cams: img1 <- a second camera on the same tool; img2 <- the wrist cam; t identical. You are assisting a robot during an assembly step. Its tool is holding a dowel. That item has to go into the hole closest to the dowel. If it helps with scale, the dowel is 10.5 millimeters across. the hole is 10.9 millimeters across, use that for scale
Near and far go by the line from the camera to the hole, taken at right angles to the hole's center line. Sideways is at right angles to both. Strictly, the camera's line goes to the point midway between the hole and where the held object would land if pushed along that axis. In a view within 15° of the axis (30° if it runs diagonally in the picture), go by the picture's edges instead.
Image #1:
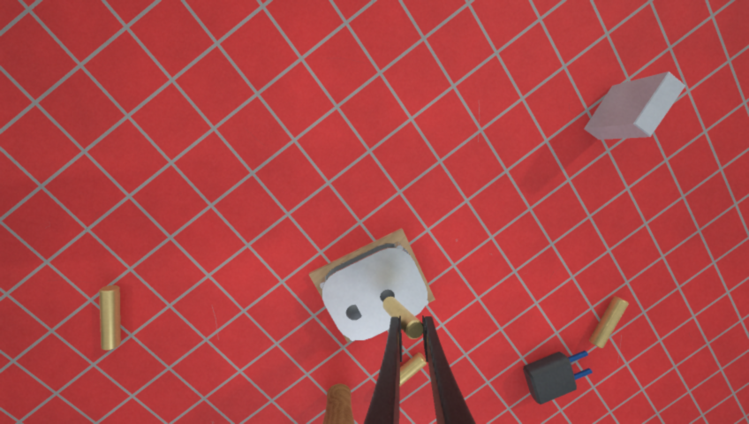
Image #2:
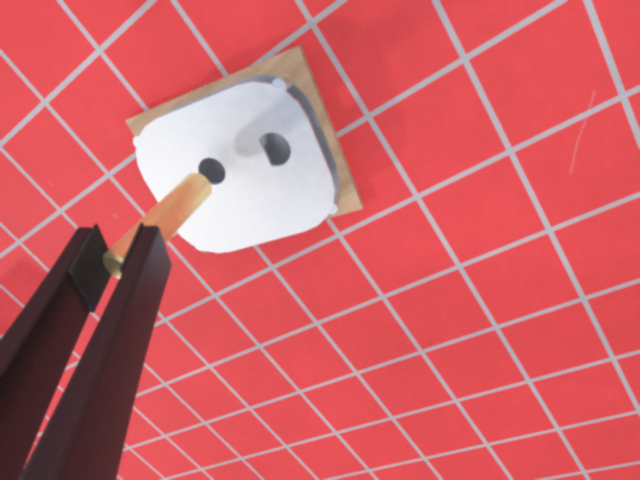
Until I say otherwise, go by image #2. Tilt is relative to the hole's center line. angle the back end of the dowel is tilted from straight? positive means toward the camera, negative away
-14°
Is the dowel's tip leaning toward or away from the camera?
It's leaning toward the camera.
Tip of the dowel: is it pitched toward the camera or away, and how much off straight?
Toward, 14°
